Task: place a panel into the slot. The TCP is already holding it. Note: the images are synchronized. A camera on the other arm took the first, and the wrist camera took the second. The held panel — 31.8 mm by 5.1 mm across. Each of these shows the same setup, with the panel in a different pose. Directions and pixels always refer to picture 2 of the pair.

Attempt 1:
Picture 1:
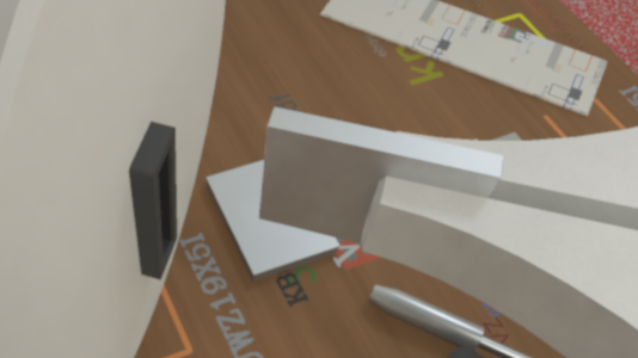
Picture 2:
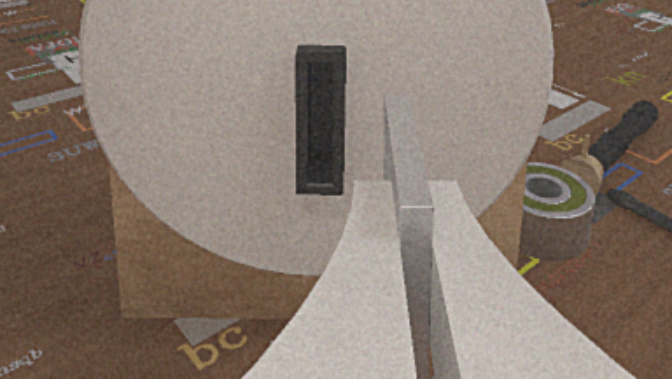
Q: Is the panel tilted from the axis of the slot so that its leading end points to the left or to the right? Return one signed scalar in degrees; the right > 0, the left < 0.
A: 0.4
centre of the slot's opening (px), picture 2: [320, 125]
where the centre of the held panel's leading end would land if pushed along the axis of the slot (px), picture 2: [389, 125]

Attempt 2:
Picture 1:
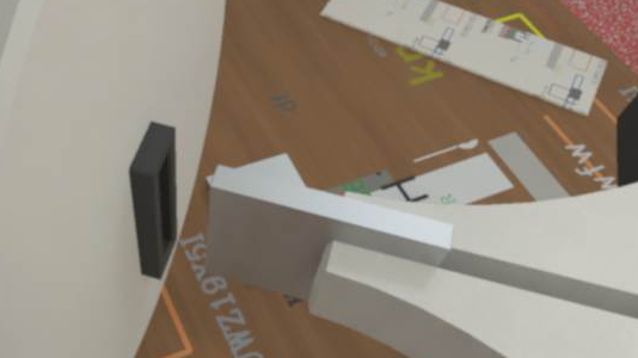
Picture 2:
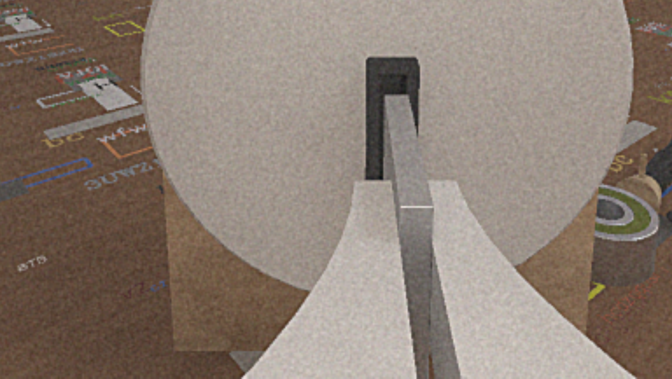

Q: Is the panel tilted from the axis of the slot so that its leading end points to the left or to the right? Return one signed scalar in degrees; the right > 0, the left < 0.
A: 0.0
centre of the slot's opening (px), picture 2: [392, 141]
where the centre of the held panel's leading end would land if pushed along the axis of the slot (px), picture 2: [392, 141]

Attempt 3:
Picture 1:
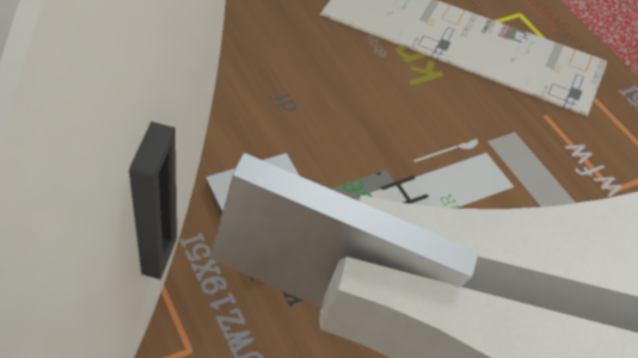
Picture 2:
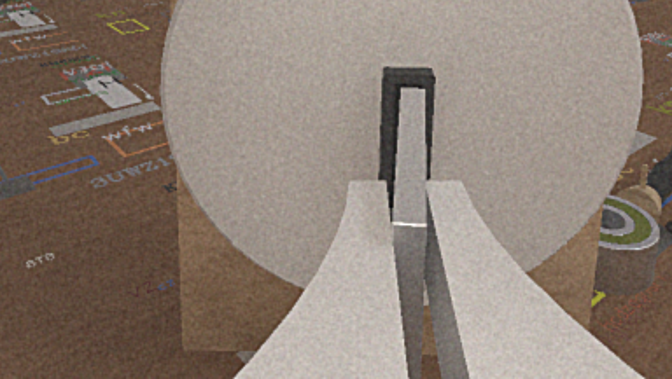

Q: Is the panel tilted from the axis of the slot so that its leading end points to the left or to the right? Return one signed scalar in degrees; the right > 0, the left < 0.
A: 7.2
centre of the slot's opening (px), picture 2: [406, 150]
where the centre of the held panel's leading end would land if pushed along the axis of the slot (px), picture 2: [406, 127]

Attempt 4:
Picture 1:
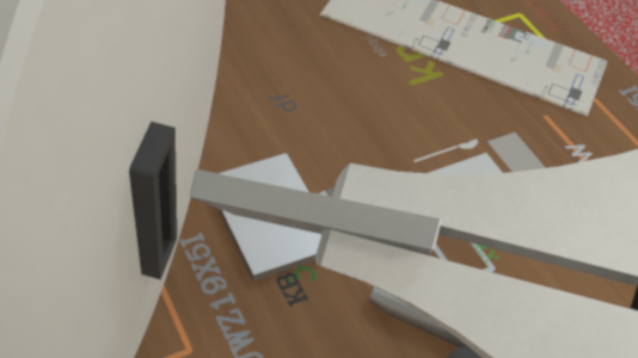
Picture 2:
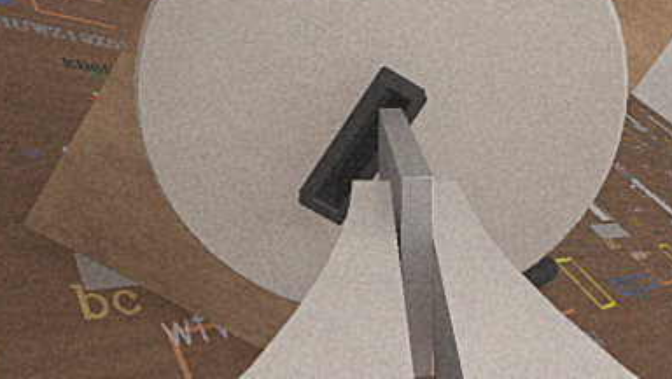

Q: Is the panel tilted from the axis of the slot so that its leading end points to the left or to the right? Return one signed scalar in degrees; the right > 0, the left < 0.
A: -2.8
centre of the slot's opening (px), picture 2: [361, 151]
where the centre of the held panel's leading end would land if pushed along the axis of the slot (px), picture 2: [387, 159]

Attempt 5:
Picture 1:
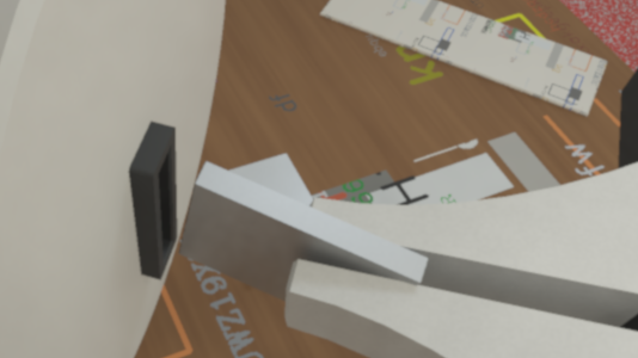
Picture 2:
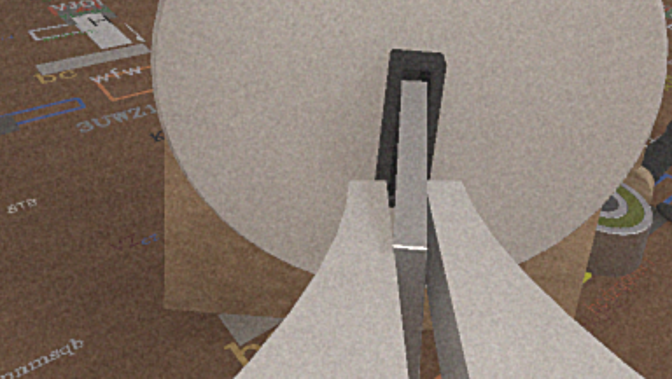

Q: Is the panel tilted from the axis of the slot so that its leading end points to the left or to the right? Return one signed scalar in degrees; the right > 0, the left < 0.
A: 6.9
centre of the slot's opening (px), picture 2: [409, 137]
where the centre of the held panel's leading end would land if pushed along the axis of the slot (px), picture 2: [409, 128]
